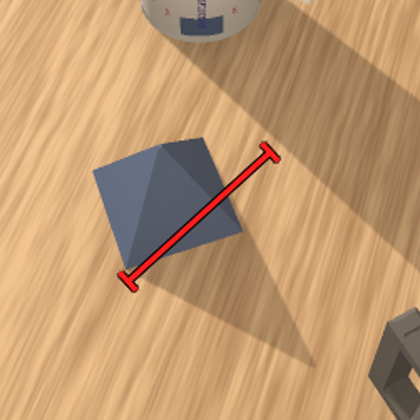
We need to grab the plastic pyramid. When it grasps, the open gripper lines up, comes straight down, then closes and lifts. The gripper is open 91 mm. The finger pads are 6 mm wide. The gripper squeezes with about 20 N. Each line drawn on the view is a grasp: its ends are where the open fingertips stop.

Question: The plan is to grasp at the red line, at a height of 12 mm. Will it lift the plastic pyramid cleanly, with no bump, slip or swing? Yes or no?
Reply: No
